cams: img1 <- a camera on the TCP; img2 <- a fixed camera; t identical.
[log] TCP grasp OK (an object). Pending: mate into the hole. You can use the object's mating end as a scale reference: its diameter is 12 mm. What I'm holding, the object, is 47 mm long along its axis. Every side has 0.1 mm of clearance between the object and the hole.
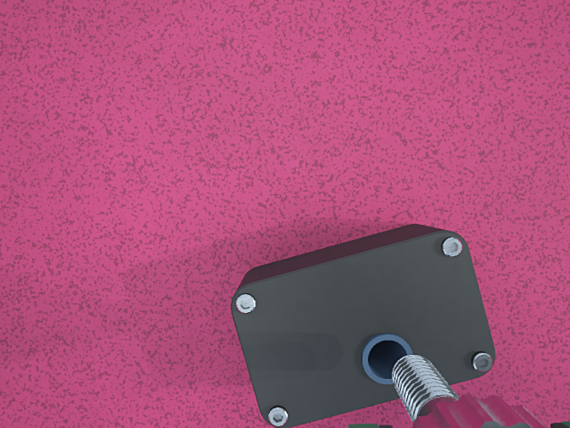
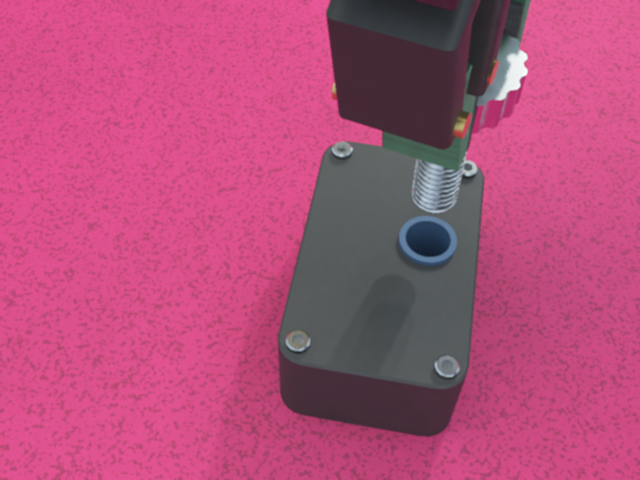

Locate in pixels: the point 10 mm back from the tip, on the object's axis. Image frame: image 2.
(438, 171)
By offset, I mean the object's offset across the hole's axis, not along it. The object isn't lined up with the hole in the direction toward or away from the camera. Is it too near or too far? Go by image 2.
Too far
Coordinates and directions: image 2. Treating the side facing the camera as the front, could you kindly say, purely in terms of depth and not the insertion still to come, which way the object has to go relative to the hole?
Toward the front
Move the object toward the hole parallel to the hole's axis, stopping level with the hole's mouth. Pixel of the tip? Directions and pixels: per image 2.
(427, 227)
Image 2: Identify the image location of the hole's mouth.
(428, 238)
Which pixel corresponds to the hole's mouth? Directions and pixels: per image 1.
(387, 359)
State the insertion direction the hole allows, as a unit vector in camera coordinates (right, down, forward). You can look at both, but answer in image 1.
[0.01, -0.05, 1.00]
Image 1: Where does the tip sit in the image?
(412, 374)
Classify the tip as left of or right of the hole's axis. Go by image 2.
left
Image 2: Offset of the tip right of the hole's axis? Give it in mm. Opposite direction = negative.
-0.8
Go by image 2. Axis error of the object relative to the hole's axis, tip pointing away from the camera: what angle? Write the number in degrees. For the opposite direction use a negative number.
1
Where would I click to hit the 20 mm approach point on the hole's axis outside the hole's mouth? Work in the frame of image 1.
(407, 392)
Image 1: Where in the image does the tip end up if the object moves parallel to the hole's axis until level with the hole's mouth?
(399, 354)
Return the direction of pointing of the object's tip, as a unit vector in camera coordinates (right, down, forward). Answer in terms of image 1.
[0.04, -0.04, 1.00]
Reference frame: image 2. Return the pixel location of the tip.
(433, 196)
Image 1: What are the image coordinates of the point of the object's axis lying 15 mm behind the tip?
(431, 403)
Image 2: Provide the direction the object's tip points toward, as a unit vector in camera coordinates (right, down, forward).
[0.00, 0.58, 0.82]
